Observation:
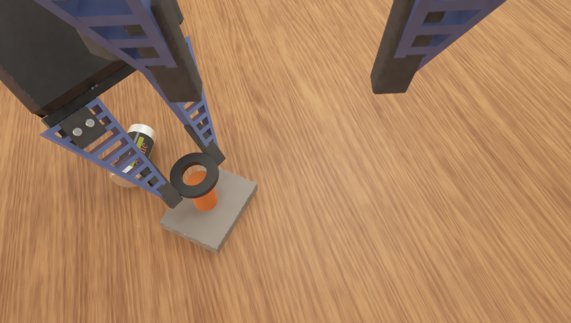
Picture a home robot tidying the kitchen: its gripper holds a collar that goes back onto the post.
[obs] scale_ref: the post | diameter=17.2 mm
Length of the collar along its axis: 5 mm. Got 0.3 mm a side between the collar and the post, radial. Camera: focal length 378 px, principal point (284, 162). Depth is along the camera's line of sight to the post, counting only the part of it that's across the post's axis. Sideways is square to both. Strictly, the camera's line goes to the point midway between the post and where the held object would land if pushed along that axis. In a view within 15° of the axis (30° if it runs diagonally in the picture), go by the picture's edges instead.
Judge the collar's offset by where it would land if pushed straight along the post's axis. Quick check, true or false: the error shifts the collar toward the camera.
False
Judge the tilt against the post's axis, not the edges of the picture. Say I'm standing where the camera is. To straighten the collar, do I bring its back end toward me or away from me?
Away
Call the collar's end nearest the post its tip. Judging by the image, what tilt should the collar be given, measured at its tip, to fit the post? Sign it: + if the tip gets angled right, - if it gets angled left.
-8°
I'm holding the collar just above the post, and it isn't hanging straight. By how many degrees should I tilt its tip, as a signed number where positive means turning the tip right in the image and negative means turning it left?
-8°
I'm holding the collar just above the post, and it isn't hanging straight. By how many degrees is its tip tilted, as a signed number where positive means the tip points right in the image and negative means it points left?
8°
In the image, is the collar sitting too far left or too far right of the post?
Left
